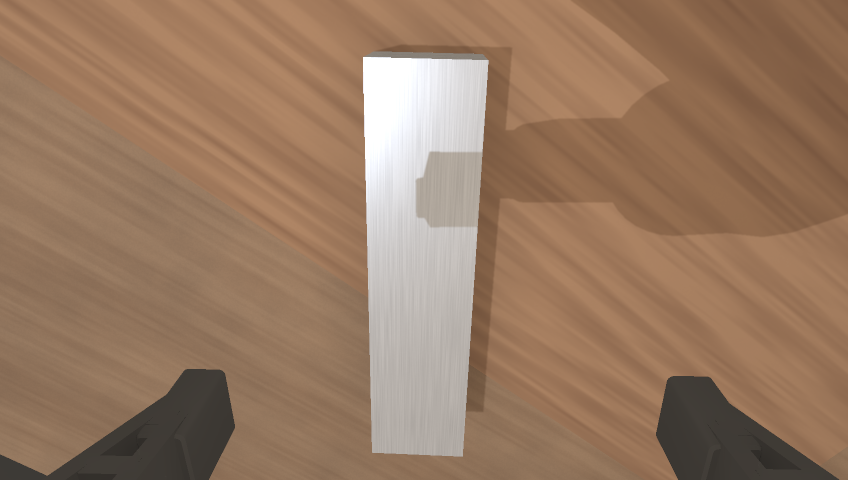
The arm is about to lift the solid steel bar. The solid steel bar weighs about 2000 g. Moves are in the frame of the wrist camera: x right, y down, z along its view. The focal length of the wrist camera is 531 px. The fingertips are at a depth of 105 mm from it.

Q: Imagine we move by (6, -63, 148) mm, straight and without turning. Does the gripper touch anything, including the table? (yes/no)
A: yes

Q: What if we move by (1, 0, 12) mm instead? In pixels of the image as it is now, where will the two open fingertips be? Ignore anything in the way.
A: (252, 384) and (639, 389)

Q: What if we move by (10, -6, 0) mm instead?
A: (279, 370) and (710, 376)

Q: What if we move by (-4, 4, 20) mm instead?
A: (242, 390) and (603, 396)

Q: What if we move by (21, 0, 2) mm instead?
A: (339, 397) and (764, 404)

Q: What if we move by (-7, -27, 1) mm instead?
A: (198, 267) and (621, 270)
